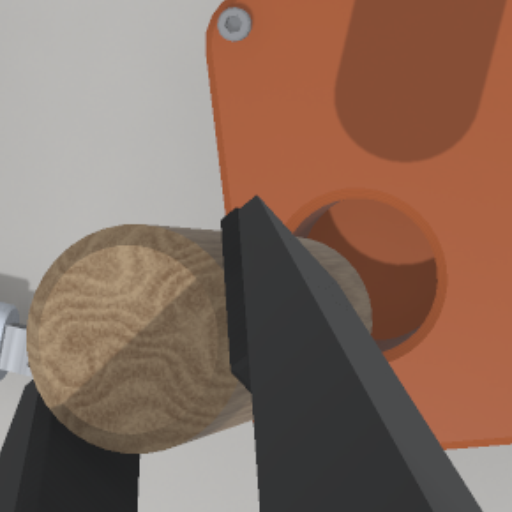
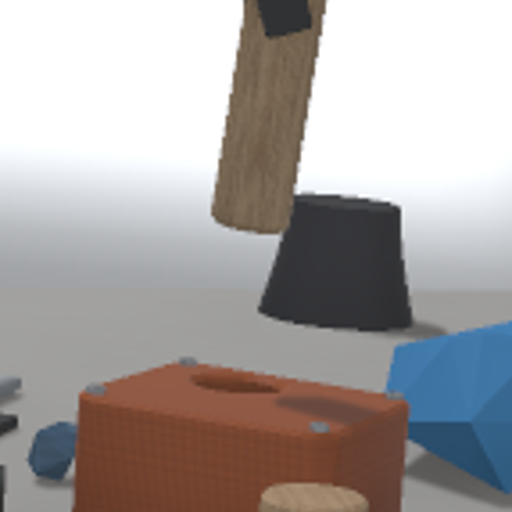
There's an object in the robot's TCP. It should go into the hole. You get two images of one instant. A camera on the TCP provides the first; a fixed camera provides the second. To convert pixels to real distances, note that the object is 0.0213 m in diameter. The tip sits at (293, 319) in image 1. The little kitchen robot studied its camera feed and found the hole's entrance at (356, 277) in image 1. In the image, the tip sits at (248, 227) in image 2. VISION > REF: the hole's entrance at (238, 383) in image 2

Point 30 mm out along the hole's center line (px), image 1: (326, 296)
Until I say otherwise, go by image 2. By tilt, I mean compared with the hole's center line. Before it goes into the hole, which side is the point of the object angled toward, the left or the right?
It's angled toward the left.
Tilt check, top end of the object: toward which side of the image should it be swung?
Left
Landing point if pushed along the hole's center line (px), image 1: (341, 288)
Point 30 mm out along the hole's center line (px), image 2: (246, 275)
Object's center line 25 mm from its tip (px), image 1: (248, 324)
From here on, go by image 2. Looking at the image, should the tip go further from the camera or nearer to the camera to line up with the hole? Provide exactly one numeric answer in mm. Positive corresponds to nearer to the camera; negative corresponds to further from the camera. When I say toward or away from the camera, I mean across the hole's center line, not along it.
+3
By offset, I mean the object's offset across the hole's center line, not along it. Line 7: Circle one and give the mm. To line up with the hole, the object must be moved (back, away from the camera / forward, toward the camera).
Forward, toward the camera, 3 mm
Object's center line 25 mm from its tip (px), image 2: (263, 137)
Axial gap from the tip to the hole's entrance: 43 mm
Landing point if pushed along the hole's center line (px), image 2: (237, 381)
